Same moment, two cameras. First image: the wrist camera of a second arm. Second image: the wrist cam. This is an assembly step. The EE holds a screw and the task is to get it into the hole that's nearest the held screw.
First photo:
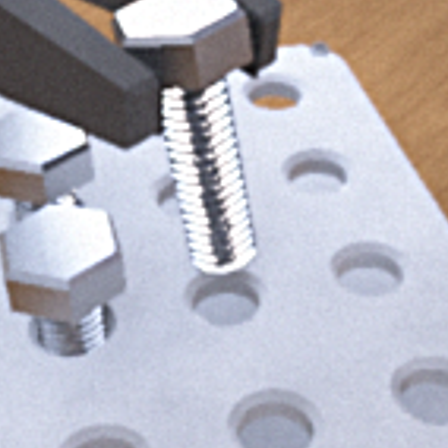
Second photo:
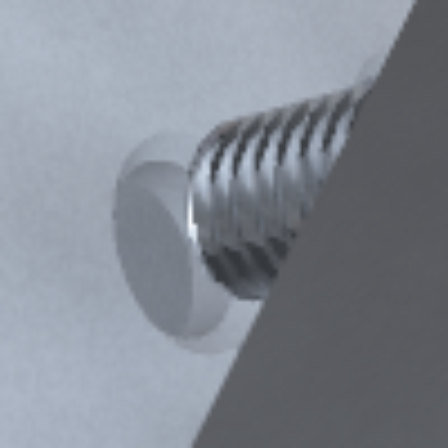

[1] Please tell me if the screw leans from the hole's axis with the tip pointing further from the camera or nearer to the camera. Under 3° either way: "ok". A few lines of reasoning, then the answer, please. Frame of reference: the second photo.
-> If it were straight, the screw would be seen about 54° from end-on
It's seen about 45° from end-on
Its back end leans 54 - 45 = 9° nearer to the camera, so its tip points further from the camera
Answer: further
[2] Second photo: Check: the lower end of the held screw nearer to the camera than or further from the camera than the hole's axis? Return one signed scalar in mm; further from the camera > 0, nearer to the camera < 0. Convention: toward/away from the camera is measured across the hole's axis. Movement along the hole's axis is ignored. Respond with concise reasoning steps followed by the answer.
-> The second photo: tip at (247, 209), hole at (193, 240)
The first photo: tip at (224, 256), hole at (226, 295)
Let g be the gap along the axis, d the offset away from the second photo's camera, and s the offset downward in the second photo
s ≈ -0.6 mm
In the second photo it looks 5.0 mm out along the axis: 0.79 g + 0.61 d = 5.0
In the first photo it looks 9.2 mm out along the axis: 0.72 g - 0.68 d - 0.16 s = 9.2
Solving: g = 9.2 mm, d = -3.7 mm
Answer: -3.7
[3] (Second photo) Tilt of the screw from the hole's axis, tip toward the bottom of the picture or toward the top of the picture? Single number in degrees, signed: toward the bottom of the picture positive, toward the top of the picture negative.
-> -7
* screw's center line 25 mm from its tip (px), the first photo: (205, 162)
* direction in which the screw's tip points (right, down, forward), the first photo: [0.15, 0.79, 0.60]
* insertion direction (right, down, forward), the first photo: [0.00, 0.71, 0.70]
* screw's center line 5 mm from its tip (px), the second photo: (289, 199)
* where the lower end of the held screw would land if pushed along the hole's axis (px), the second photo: (165, 244)
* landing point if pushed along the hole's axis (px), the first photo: (224, 285)
